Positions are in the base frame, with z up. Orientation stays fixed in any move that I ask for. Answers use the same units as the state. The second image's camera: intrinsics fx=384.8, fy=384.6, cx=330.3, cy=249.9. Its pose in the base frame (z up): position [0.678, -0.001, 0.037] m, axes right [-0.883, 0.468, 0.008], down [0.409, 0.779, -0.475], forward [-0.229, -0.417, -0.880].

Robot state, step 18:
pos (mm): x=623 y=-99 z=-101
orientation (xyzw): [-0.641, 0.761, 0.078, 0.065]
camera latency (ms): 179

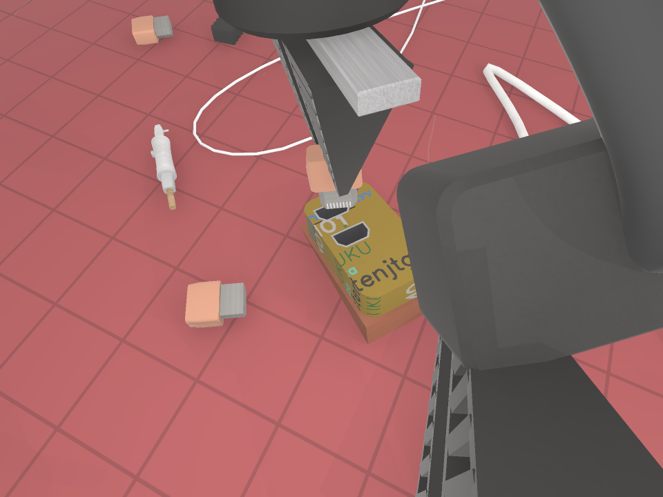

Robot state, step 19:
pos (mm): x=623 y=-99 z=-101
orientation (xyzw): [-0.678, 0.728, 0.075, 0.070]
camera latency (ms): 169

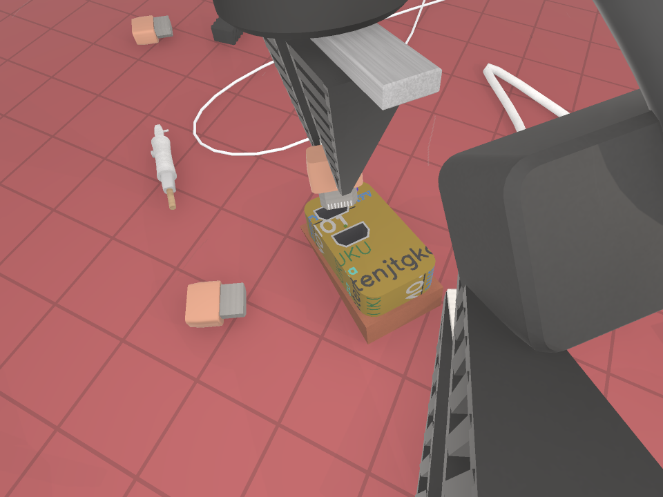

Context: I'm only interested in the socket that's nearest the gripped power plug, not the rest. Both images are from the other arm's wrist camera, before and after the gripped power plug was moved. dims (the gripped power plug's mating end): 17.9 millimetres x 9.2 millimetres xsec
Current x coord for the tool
623 mm

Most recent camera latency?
169 ms
